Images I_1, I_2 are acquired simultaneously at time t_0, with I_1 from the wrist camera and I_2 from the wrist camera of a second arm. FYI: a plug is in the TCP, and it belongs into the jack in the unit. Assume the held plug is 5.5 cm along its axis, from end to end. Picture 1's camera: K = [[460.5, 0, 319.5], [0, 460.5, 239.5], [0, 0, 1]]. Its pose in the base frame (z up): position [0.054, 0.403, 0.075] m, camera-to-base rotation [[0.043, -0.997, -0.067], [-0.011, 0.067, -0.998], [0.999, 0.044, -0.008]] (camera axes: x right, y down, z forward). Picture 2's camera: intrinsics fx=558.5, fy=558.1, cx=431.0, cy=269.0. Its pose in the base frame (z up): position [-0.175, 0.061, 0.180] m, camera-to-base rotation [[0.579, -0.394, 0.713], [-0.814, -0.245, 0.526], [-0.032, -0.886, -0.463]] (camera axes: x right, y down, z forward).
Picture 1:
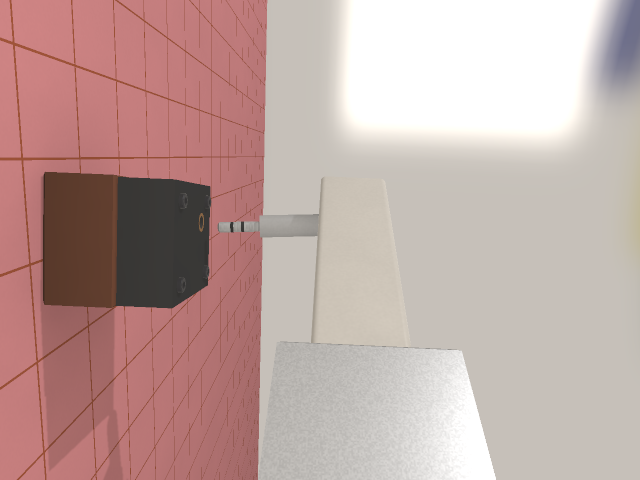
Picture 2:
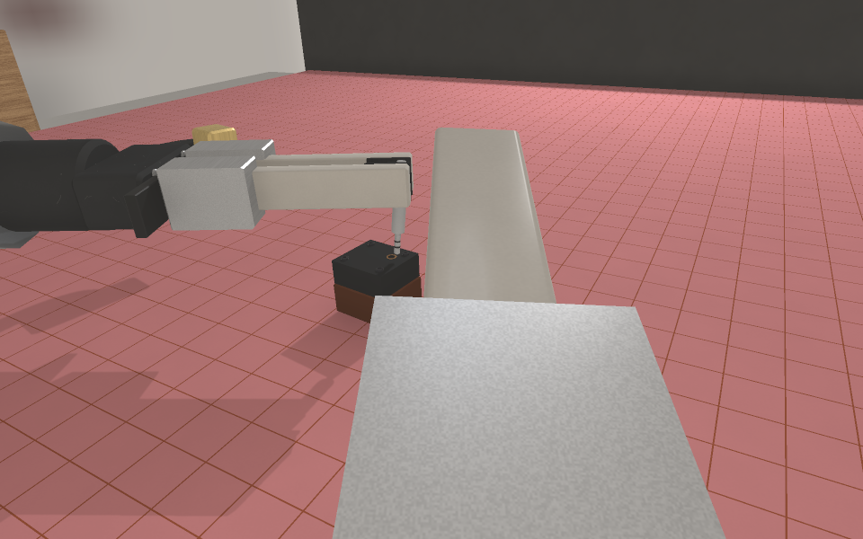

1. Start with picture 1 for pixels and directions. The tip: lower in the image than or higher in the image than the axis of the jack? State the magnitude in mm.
Lower, 1.4 mm
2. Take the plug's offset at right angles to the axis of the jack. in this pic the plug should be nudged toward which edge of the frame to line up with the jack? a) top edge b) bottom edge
a
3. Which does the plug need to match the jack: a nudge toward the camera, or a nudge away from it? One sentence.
It needs a nudge toward the camera.
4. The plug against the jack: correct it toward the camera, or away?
toward the camera
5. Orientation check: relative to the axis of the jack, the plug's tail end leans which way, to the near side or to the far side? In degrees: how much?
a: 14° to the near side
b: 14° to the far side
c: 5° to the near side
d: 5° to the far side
d
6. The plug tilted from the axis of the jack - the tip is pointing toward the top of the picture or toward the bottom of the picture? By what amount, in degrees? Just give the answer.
Down, 4°
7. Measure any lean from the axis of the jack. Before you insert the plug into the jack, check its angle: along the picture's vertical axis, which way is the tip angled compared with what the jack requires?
Down
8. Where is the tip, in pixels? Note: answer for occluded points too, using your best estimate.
(218, 227)
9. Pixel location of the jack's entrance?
(201, 222)
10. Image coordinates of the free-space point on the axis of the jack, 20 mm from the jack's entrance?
(263, 225)
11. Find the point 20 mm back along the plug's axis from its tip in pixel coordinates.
(277, 226)
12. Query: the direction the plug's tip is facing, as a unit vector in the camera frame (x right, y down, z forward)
[-1.00, 0.02, -0.08]
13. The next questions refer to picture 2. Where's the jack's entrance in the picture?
(391, 256)
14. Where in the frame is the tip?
(396, 253)
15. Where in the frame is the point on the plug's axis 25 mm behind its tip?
(398, 213)
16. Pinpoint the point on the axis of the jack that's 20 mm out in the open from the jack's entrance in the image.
(389, 225)
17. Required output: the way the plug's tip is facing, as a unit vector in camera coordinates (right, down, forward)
[-0.08, 0.88, 0.46]
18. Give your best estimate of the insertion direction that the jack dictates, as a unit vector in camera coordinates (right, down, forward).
[0.03, 0.89, 0.46]
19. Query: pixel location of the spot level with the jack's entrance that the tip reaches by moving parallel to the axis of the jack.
(397, 260)
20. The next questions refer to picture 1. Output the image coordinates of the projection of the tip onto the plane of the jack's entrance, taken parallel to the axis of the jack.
(205, 226)
